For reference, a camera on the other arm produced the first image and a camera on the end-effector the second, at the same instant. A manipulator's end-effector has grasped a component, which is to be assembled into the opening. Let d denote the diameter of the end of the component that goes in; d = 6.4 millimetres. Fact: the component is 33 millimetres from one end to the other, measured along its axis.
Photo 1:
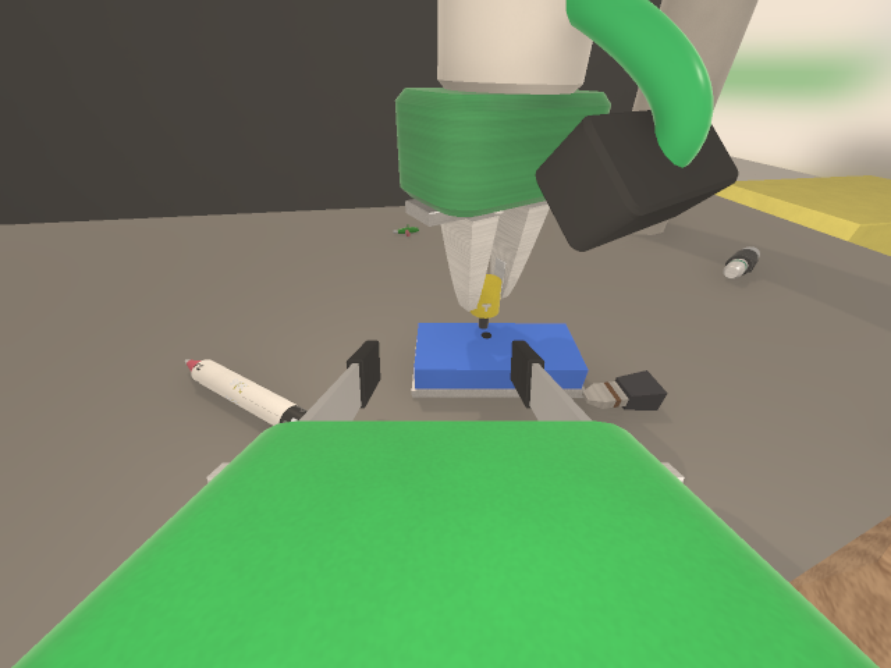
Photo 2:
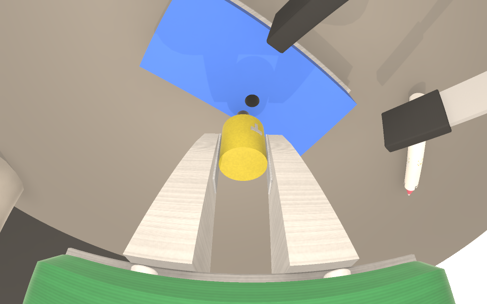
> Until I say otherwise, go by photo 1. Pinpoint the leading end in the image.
(483, 326)
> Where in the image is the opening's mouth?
(486, 335)
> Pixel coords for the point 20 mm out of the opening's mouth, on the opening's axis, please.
(489, 308)
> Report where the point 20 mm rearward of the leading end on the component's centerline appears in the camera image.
(484, 300)
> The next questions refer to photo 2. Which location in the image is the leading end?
(243, 115)
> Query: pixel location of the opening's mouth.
(252, 100)
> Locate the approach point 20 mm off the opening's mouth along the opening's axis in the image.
(253, 124)
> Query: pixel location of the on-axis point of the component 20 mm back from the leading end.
(243, 142)
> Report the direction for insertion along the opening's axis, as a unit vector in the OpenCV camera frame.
[0.01, -0.66, 0.75]
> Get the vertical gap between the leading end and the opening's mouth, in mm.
0.2
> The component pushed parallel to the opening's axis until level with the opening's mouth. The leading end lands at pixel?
(243, 115)
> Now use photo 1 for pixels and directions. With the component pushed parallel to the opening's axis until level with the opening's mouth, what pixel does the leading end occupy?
(483, 326)
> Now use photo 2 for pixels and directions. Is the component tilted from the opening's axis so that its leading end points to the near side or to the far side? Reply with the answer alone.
near side
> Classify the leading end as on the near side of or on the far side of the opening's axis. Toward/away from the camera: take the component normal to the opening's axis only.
far side
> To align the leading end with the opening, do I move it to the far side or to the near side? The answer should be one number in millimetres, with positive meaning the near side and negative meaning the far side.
8.0
